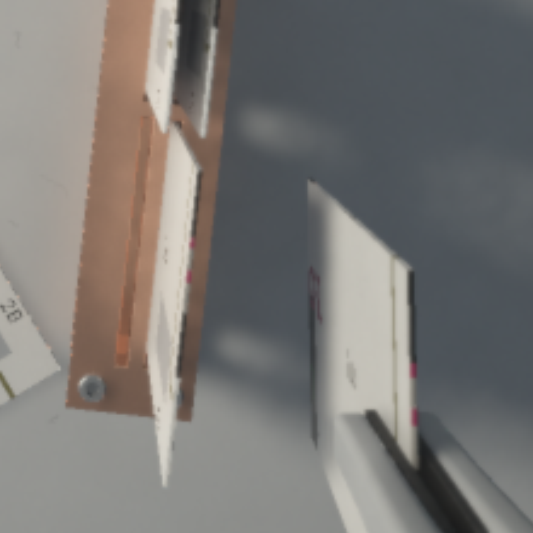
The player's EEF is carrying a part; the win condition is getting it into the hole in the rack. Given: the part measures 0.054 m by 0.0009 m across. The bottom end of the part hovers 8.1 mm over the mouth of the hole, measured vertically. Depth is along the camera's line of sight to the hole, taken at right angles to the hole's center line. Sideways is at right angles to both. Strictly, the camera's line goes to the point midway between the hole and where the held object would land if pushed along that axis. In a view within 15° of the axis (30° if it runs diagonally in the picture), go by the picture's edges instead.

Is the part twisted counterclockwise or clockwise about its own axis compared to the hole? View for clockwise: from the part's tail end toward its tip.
Counterclockwise
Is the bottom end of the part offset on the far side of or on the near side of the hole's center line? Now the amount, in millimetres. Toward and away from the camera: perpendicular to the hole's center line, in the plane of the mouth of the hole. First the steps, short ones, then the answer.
Tip at (311,305), hole at (134,241)
Gap along the axis ≈ 8.1 mm
Pushed straight in, it lands at (303,293)
Its miss has a component of 110.7 px to the far side
Scale that way ≈ 4.5 px/mm
Offset = 110.7 / 4.5 = 24.6 mm
=> Far side, 24.6 mm
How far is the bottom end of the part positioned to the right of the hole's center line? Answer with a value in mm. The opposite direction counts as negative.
+30.4
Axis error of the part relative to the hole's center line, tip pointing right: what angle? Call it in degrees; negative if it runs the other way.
+2
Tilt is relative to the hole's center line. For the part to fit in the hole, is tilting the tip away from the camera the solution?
No
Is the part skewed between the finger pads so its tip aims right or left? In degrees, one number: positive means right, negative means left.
+5
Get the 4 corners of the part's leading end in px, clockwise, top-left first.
(307,184), (311,184), (315,429), (310,428)
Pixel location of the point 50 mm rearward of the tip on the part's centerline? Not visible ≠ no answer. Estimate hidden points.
(358,388)
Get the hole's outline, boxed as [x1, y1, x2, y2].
[115, 117, 153, 366]
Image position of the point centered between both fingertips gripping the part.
(382,433)
